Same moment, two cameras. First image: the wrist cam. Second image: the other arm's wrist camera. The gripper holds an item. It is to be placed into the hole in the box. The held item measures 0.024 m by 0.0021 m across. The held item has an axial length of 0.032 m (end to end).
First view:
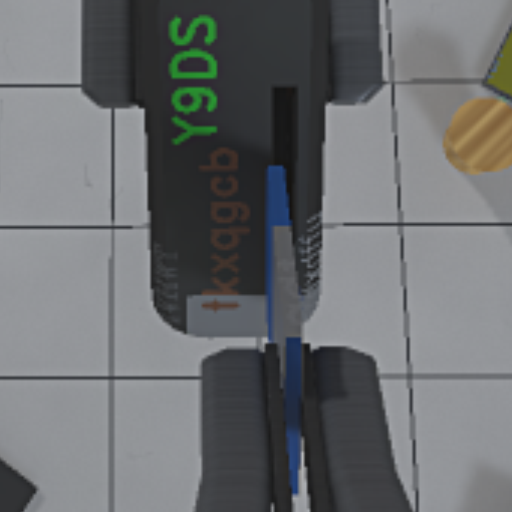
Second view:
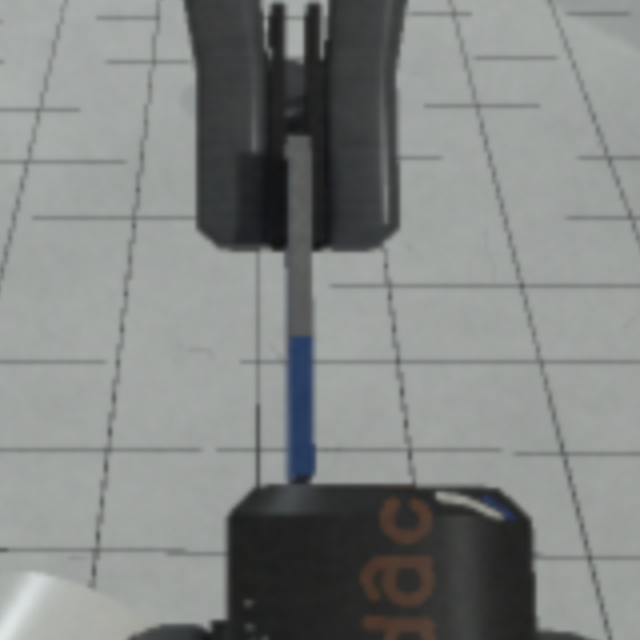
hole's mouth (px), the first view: [283, 168]
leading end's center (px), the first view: [274, 240]
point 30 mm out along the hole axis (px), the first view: [302, 323]
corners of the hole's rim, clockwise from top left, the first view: [274, 89], [294, 89], [292, 243], [273, 243]
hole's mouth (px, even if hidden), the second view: [289, 500]
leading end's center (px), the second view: [300, 483]
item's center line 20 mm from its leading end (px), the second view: [297, 279]
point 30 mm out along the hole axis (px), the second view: [286, 180]
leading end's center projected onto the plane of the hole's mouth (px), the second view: [300, 504]
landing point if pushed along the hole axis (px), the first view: [273, 230]
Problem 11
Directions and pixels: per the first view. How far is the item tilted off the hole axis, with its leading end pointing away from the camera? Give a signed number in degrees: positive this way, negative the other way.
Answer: 0
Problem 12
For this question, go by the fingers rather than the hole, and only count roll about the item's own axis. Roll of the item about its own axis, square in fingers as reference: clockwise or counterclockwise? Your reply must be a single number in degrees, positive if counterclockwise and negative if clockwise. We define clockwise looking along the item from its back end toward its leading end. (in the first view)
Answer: 0
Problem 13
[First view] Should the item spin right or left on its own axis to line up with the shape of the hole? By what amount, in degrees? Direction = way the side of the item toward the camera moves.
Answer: 0 degrees
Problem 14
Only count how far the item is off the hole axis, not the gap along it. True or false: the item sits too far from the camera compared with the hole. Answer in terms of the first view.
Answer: True
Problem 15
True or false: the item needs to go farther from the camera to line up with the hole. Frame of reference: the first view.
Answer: False
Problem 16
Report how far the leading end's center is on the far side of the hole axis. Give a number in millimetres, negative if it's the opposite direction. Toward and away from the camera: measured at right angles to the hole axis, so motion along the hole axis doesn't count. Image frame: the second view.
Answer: 10.0
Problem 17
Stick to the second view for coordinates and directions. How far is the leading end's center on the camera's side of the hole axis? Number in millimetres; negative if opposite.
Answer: -10.0
